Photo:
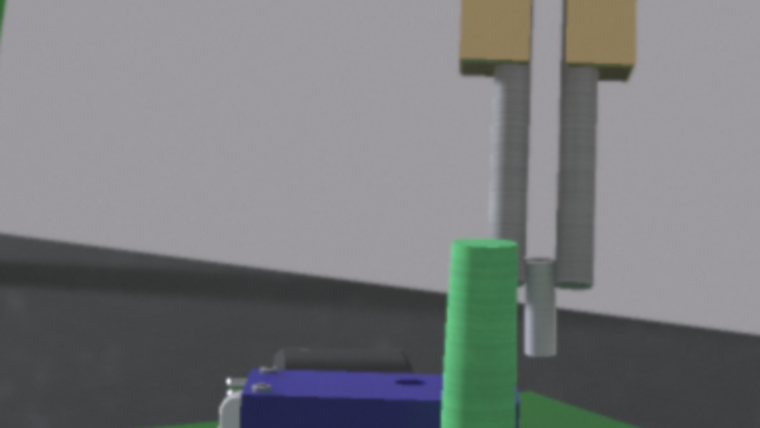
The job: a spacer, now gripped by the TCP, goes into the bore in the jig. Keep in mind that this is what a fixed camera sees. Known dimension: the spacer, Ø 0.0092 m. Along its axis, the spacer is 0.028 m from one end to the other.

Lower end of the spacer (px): (541, 353)
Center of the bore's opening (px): (410, 382)
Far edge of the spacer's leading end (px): (540, 350)
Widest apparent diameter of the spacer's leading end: 30 px
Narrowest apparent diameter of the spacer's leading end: 7 px
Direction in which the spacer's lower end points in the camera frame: [0.01, 1.00, 0.01]
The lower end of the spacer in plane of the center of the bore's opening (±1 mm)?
No
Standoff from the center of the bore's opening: 7.1 mm
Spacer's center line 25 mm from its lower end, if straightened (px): (544, 270)
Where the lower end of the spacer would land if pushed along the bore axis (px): (540, 376)
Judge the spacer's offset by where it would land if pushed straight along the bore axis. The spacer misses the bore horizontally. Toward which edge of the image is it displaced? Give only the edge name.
right
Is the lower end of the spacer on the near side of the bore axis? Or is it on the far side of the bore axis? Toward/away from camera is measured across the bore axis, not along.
Far side
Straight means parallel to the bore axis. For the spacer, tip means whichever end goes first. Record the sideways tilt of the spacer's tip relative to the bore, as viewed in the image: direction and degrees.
Right, 3°
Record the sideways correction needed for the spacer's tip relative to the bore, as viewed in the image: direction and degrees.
Left, 3°
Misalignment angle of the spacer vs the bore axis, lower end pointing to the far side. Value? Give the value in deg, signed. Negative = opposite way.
2
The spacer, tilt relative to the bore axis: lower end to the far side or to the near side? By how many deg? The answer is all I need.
Far side, 2°
